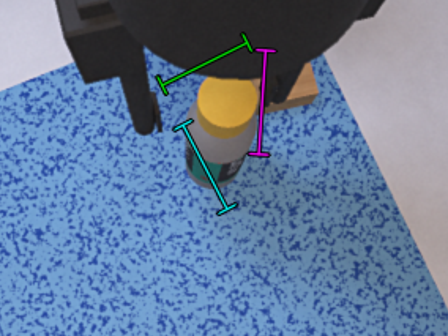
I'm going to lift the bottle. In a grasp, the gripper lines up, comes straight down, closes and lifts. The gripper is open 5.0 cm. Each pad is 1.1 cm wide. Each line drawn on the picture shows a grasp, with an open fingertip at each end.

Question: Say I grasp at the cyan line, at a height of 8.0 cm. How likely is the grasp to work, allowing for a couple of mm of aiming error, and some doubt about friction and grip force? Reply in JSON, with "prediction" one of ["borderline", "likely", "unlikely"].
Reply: {"prediction": "unlikely"}
